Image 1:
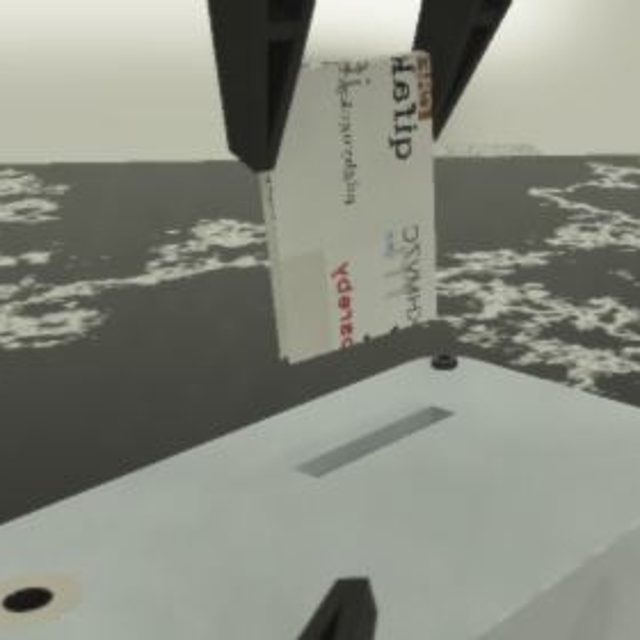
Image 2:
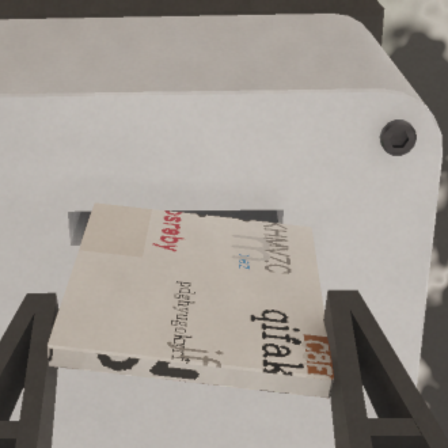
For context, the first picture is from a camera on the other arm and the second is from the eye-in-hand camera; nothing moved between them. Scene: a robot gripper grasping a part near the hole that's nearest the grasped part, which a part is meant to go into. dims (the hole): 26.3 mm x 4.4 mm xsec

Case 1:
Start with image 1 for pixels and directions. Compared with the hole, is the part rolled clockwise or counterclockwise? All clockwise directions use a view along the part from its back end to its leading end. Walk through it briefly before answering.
Across its leading end, its midline runs from (286, 362) to (431, 315)
Matched to the hole, that would run from (293, 365) to (424, 313)
So it's rolled about 7° clockwise
=> Clockwise

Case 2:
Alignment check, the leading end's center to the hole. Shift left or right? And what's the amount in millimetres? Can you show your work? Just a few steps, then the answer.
Leading end at (362, 338), hole at (378, 439)
Gap along the axis ≈ 11.6 mm
Pushed straight in, it lands at (369, 422)
Its miss has a component of 7.8 px left
Scale that way ≈ 7.58 px/mm
Offset = 7.8 / 7.58 = 1.0 mm
=> Right, 1.0 mm

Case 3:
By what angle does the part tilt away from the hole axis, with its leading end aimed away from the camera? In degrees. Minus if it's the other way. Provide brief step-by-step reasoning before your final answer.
If it were straight, the part would be seen about 71° from end-on
It's seen about 68° from end-on
Its back end leans 71 - 68 = 3° towards the camera, so its leading end points away from the camera
=> 3

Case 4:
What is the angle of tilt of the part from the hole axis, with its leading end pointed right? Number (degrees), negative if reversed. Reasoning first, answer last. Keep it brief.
Leading end at (362, 338)
30 mm back along its center line: (345, 81)
If it were straight, that would be at (342, 78)
The difference has a component of 3.1 px right
At about 8.97 px/mm, that's 3.1 / 8.97 = 0.3 mm
Its back end leans asin(0.3 / 30) = 1° that way, so its leading end points left
=> -1

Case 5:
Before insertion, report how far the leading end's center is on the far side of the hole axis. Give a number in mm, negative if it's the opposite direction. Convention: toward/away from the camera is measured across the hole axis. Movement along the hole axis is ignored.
5.8

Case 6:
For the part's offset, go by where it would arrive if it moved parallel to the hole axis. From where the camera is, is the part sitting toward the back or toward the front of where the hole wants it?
back

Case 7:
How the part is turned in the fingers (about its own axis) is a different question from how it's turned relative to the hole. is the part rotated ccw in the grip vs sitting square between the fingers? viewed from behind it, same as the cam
no

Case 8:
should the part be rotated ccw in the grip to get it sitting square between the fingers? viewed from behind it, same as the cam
yes
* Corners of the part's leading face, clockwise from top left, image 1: (280, 359), (426, 313), (436, 318), (291, 365)
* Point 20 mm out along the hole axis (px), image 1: (366, 285)
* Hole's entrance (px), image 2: (175, 227)
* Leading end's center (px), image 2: (201, 223)
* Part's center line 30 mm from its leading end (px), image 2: (190, 360)
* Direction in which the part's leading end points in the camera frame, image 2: [0.07, -0.51, 0.85]
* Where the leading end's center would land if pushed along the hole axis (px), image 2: (202, 189)

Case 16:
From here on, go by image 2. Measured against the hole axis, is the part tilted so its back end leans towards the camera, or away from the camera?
Away

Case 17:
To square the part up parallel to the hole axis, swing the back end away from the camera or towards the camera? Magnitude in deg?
Towards, 3°
